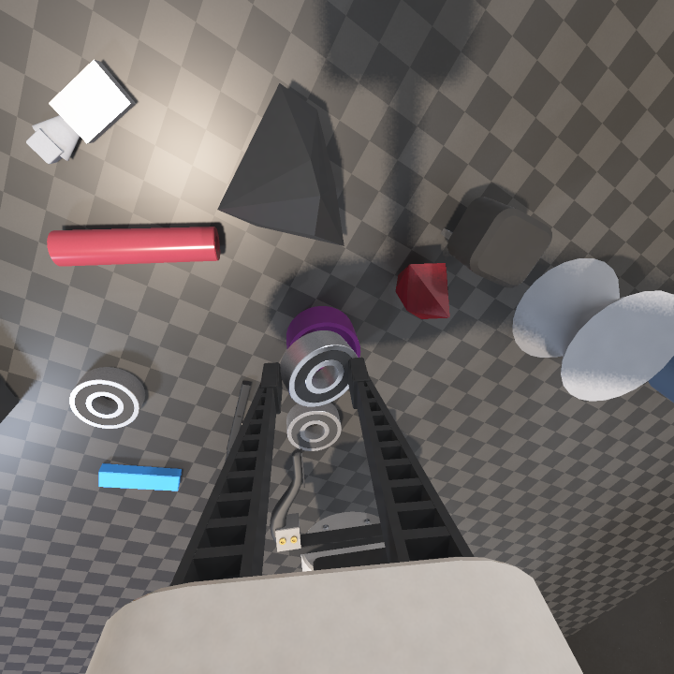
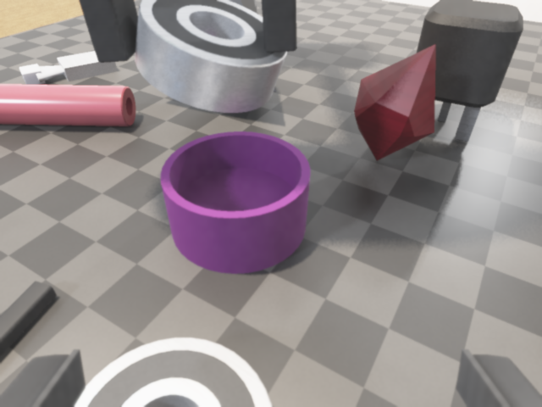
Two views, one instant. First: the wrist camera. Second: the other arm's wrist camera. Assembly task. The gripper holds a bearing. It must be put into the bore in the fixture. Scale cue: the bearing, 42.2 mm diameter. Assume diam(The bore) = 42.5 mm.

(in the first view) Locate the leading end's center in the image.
(314, 361)
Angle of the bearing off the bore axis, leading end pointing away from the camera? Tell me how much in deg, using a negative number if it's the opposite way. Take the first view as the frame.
-8
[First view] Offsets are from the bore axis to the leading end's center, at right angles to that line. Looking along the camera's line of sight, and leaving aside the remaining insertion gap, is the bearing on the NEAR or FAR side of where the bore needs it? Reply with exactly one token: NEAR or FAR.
NEAR
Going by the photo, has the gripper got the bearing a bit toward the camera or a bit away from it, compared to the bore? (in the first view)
A bit toward the camera, 14.6 mm.
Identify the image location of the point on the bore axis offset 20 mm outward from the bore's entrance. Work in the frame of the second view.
(232, 111)
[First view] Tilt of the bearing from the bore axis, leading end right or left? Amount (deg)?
Left, 17°
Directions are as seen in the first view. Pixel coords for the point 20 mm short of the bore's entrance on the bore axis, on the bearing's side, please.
(328, 372)
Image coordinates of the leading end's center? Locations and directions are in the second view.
(207, 70)
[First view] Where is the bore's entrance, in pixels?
(324, 354)
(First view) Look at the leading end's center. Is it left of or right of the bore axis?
Left
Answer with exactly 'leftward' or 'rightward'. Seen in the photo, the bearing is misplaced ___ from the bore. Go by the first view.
leftward
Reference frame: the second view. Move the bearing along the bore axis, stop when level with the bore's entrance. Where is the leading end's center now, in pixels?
(214, 146)
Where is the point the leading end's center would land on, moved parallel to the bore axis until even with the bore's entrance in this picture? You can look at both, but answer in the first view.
(310, 338)
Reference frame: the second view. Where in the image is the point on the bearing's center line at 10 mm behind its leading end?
(214, 39)
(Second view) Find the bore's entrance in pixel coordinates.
(236, 168)
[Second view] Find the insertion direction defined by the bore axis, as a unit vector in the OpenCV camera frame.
[-0.01, 0.77, 0.64]
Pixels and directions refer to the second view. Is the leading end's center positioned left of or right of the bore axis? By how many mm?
Left, 6.6 mm
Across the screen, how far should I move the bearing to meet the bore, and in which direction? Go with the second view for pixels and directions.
6.6 mm to the right
